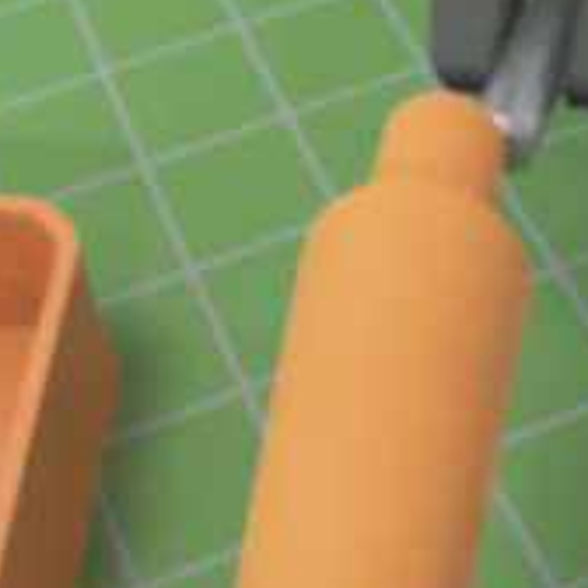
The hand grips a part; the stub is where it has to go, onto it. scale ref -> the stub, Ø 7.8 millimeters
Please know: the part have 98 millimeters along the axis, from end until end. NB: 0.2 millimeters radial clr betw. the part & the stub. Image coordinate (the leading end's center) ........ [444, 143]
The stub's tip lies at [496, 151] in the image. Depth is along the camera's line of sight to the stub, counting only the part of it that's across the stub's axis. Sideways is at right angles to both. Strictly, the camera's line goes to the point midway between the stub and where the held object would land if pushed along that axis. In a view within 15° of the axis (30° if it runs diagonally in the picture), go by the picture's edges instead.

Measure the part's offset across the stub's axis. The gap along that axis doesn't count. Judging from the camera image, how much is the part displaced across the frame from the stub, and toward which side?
5.3 mm toward the left
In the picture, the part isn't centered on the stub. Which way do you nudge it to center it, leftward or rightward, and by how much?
Rightward, 5.3 mm
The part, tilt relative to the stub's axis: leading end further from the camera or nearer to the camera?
further
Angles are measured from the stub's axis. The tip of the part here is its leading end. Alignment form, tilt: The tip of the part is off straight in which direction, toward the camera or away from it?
The tip is off straight by 9° away from the camera.
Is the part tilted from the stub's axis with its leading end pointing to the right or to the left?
left
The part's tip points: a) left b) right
a
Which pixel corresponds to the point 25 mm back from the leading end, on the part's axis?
[413, 288]
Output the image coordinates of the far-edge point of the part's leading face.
[425, 190]
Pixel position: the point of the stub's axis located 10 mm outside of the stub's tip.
[470, 212]
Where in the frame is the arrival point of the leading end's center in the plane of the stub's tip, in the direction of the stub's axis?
[448, 135]
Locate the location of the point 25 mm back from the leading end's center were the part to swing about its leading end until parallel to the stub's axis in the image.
[368, 305]
